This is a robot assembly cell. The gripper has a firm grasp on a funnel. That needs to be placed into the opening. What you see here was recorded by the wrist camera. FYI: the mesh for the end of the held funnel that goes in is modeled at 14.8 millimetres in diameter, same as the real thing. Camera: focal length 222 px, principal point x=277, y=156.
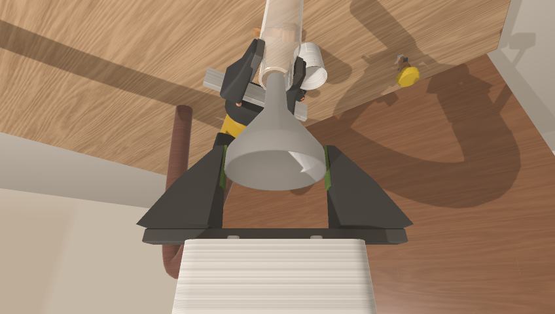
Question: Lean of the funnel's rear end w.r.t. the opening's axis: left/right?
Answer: right
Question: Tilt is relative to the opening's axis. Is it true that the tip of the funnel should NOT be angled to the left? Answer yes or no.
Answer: yes
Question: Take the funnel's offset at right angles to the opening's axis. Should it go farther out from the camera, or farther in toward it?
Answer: Farther out from the camera, 11.4 mm.
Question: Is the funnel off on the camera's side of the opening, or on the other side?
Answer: the camera's side
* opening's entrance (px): x=275, y=81
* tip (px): x=275, y=79
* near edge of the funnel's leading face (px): x=276, y=72
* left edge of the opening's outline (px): x=261, y=79
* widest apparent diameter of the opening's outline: 28 px
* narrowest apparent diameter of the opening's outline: 21 px
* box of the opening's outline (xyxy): [261, 70, 289, 91]
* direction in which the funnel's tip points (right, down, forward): [0.00, -0.89, 0.46]
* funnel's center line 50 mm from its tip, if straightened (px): x=268, y=143
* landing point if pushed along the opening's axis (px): x=277, y=68
